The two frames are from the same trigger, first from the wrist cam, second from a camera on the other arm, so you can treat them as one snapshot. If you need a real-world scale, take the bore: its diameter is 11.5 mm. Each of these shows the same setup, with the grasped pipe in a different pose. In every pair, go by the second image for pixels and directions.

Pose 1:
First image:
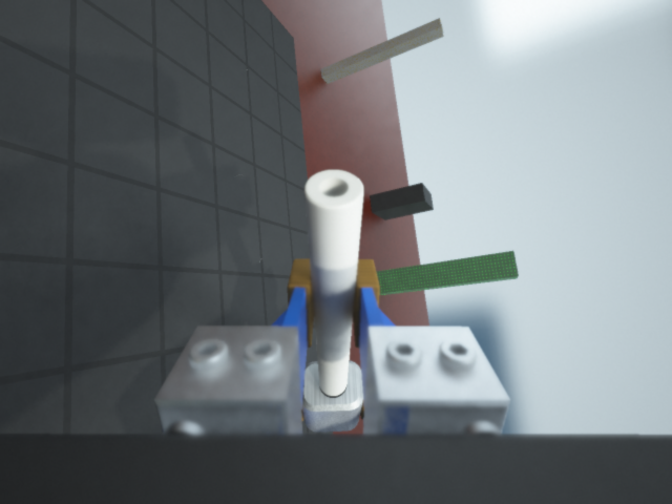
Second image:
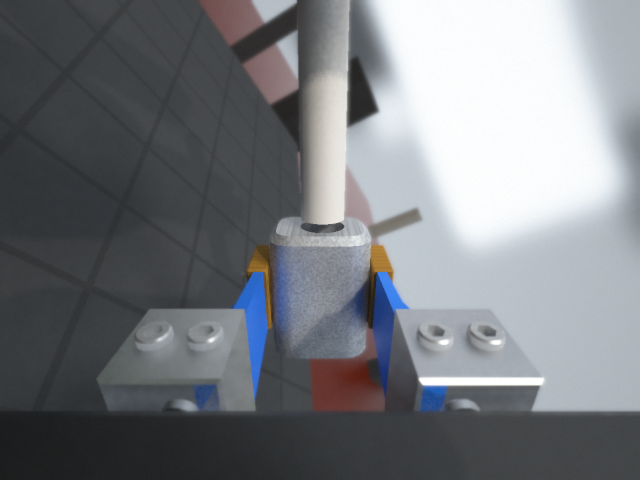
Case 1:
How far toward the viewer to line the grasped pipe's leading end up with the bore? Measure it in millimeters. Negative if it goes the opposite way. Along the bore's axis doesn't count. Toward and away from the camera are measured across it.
0.0

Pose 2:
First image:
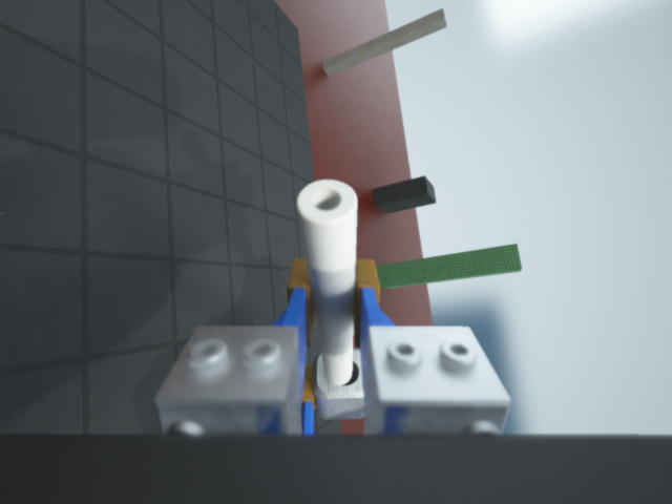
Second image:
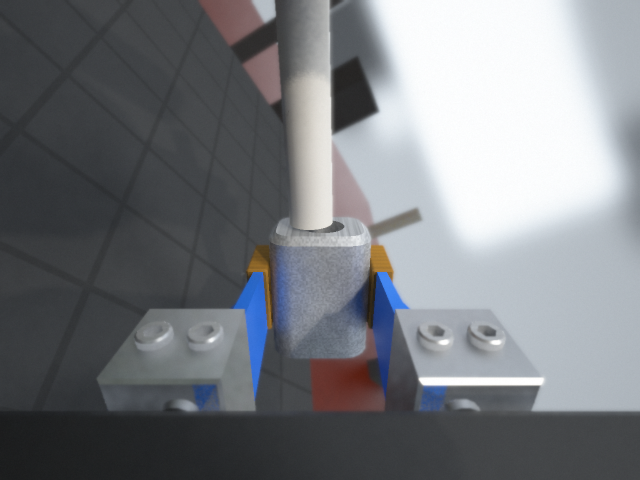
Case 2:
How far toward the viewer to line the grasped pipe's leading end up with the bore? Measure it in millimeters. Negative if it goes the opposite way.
-0.1

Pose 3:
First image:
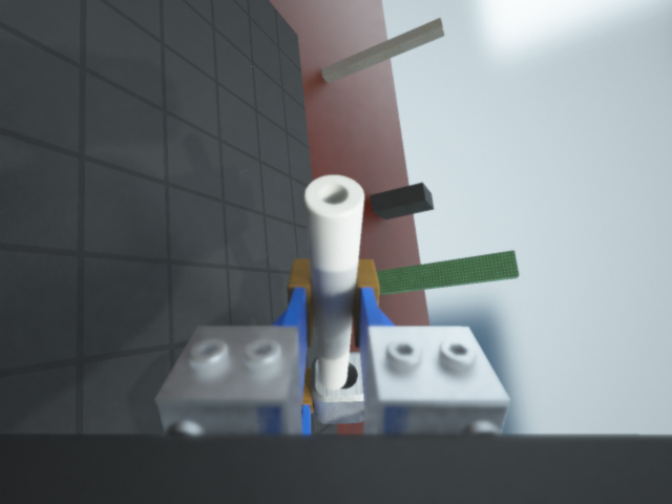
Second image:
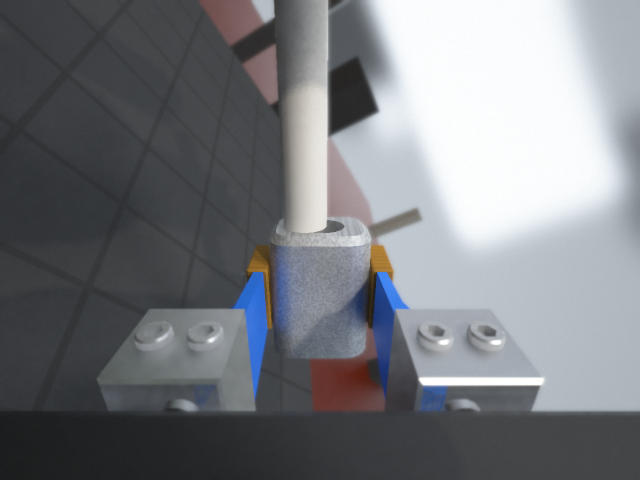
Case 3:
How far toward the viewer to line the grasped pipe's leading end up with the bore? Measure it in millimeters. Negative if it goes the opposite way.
-0.4

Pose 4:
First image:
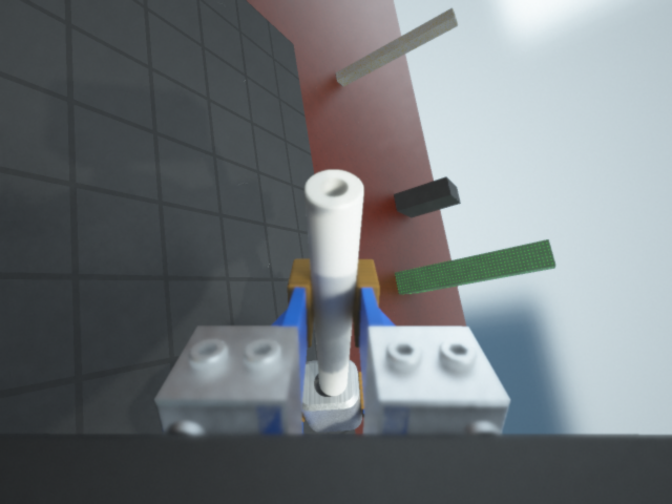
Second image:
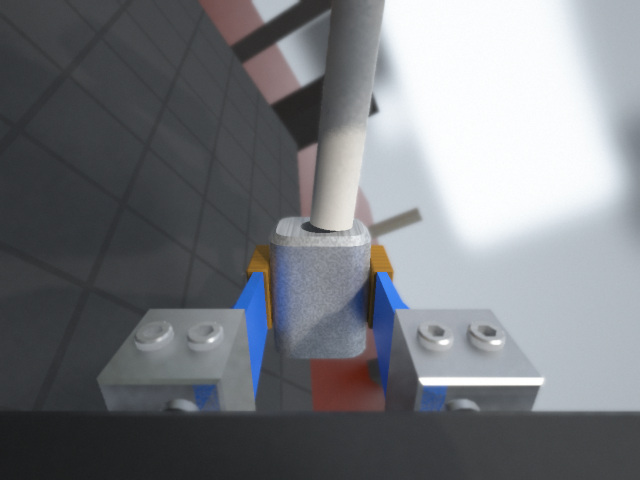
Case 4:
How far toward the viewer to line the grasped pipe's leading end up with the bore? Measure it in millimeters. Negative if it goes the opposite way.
-0.1

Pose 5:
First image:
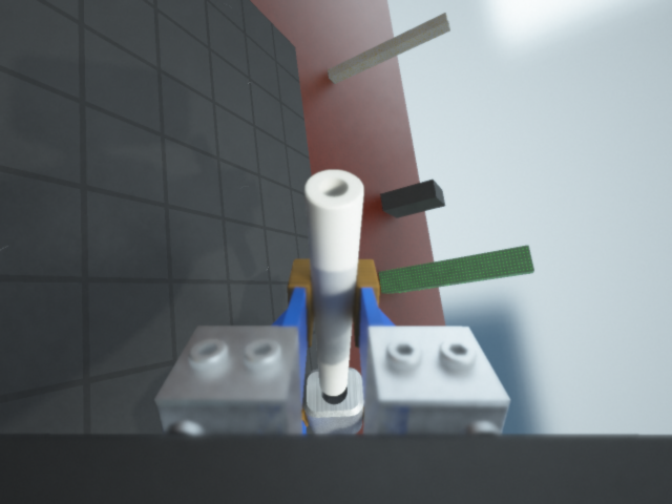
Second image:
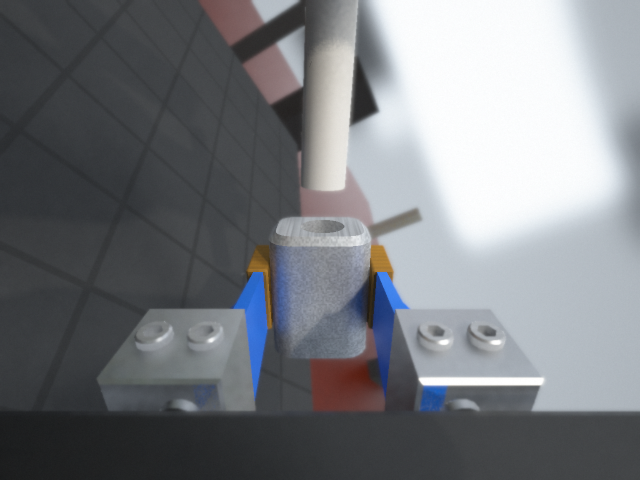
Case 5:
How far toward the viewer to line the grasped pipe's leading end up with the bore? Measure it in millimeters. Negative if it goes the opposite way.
0.0

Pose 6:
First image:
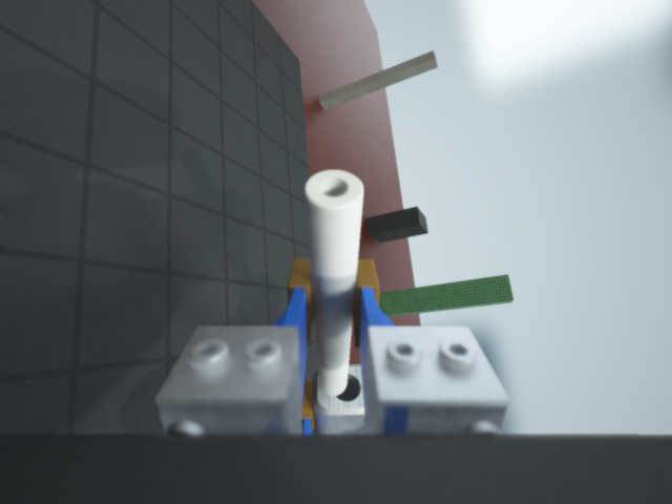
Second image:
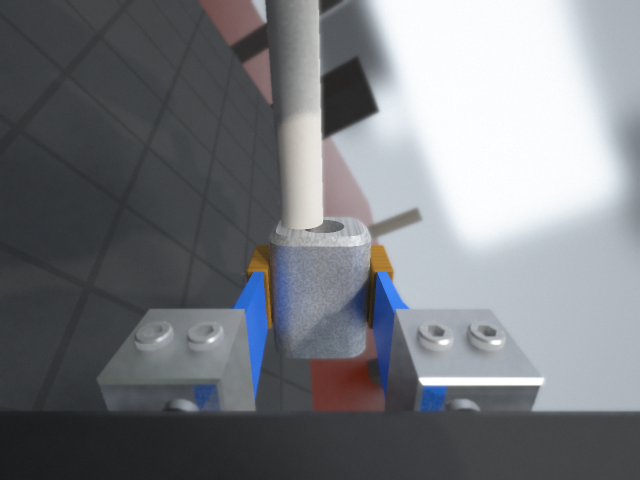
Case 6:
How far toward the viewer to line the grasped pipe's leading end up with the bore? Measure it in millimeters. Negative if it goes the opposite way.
2.3
